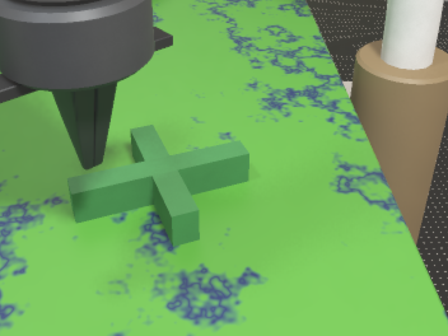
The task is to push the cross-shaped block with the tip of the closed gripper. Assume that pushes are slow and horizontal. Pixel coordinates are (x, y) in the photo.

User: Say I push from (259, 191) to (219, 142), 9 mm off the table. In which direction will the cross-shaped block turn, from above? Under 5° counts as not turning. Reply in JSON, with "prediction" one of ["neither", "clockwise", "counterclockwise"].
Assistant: {"prediction": "counterclockwise"}
